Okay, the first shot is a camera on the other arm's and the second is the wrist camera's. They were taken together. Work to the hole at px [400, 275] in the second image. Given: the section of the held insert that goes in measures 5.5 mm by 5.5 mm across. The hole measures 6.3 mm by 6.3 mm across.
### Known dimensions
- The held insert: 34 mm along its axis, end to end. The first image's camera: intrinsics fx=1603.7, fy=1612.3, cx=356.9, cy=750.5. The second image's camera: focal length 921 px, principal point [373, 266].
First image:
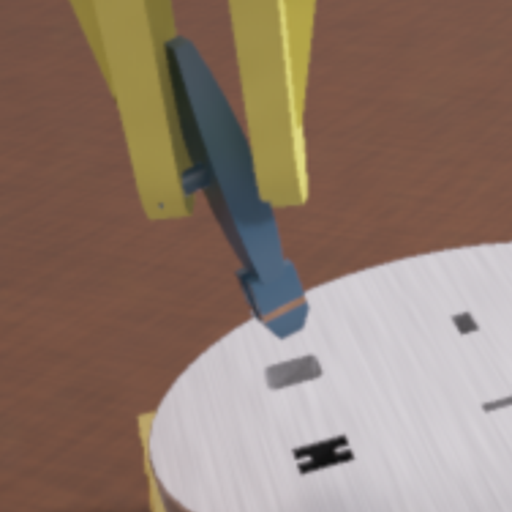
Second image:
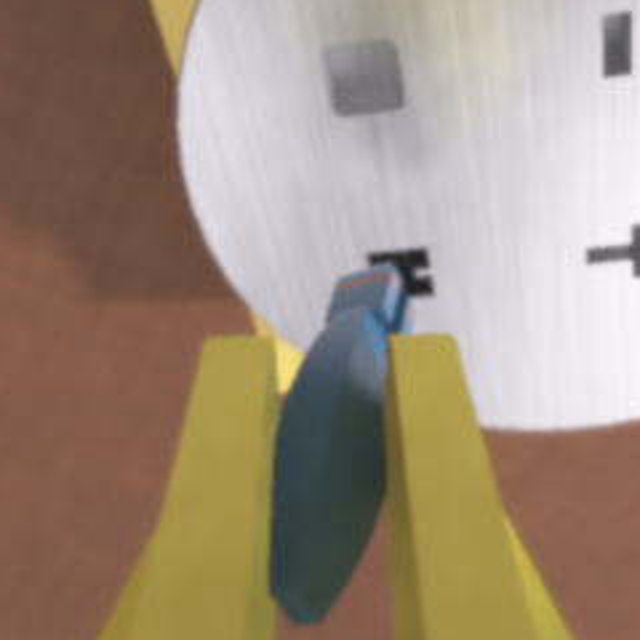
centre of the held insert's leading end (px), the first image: [287, 330]
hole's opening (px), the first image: [323, 454]
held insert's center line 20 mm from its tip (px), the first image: [226, 171]
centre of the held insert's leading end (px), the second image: [381, 279]
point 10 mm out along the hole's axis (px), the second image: [397, 335]
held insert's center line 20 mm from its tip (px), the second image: [338, 439]
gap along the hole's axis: 12 mm
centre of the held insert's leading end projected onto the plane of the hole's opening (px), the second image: [387, 207]
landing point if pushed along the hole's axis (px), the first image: [310, 421]

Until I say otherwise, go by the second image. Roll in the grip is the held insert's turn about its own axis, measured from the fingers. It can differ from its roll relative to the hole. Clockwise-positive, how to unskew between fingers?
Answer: +24°

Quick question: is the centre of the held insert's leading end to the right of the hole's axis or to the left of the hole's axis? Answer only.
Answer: left

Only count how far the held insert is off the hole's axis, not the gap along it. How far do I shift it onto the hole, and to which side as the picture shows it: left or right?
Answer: 2 mm to the right

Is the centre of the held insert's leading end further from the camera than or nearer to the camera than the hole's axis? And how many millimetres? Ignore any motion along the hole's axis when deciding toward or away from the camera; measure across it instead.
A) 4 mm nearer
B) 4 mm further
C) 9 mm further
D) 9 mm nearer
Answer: D

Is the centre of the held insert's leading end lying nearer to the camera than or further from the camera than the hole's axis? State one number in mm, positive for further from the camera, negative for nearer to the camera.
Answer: -9

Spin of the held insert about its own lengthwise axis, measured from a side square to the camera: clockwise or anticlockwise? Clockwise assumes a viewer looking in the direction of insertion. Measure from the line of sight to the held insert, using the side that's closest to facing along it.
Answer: anticlockwise

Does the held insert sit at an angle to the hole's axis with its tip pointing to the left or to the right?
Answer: right

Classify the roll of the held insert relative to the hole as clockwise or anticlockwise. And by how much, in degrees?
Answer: 13 degrees anticlockwise

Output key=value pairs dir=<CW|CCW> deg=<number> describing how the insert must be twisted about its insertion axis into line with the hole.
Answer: dir=CW deg=13
